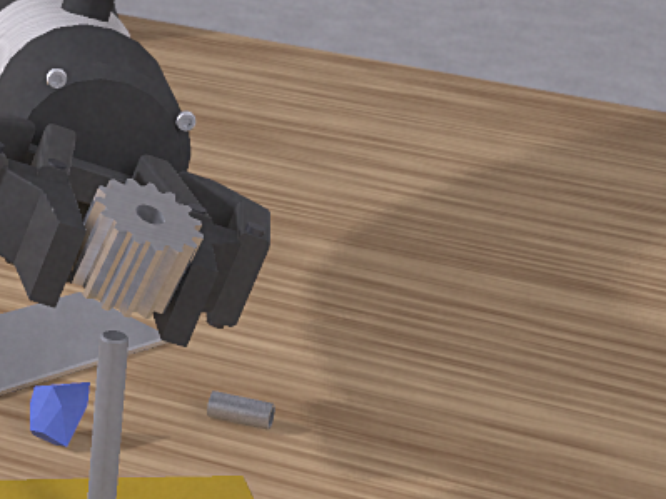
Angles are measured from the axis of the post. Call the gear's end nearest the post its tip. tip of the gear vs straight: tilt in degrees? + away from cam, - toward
+13°
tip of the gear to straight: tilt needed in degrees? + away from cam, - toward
-13°
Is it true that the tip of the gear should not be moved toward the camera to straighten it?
No
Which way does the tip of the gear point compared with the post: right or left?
Left
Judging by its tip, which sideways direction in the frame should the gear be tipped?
Right
